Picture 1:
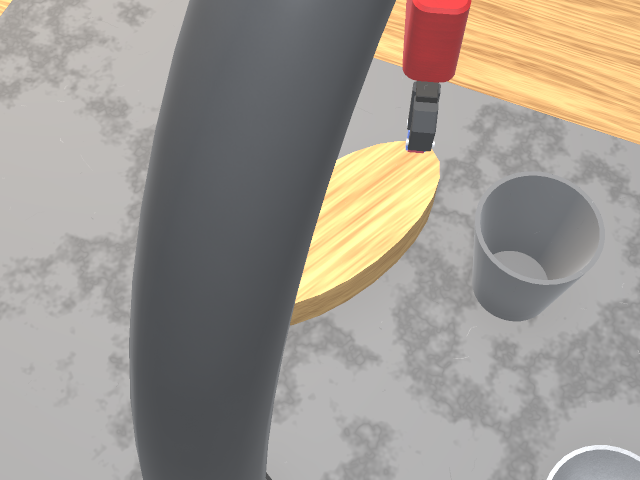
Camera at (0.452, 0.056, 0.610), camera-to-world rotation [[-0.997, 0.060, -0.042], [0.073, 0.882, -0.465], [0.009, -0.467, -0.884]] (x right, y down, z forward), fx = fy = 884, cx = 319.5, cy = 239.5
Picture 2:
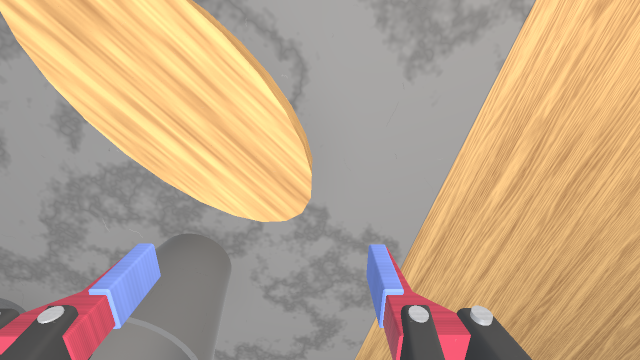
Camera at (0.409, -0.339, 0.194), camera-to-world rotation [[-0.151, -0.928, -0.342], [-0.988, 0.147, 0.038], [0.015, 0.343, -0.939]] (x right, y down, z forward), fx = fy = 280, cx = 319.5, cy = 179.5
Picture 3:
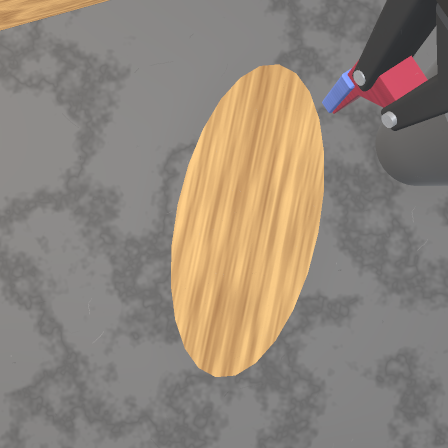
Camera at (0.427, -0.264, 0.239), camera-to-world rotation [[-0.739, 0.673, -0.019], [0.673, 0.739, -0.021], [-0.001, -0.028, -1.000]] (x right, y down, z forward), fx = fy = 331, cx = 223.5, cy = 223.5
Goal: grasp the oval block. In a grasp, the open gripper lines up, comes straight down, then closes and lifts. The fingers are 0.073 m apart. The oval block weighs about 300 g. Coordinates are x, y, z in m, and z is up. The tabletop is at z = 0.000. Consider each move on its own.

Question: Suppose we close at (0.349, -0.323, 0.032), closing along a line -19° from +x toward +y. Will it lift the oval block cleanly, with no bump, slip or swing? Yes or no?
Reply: No

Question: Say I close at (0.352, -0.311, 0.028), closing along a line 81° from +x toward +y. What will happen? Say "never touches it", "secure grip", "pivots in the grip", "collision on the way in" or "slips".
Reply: collision on the way in
